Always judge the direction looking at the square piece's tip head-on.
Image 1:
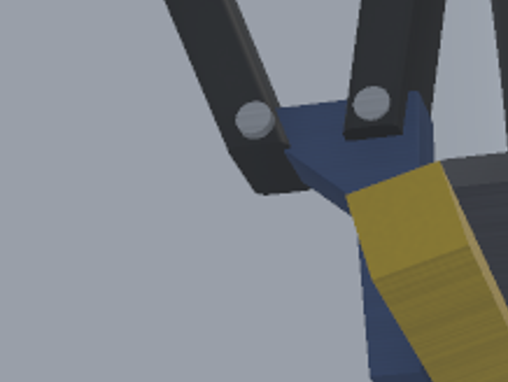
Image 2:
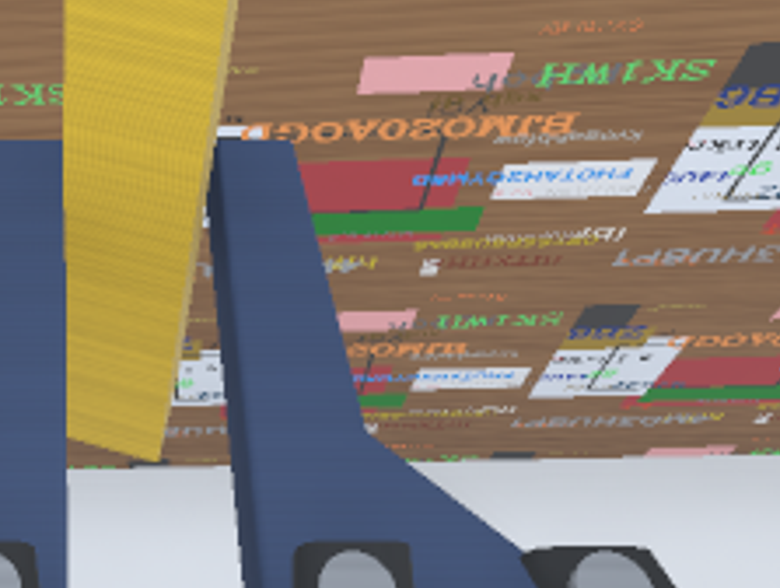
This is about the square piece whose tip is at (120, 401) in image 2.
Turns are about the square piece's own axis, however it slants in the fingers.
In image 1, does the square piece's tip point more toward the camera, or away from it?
Toward
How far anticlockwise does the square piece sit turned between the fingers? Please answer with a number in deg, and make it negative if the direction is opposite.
16
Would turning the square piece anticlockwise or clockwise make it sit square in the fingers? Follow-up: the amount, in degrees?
Clockwise, 16 degrees
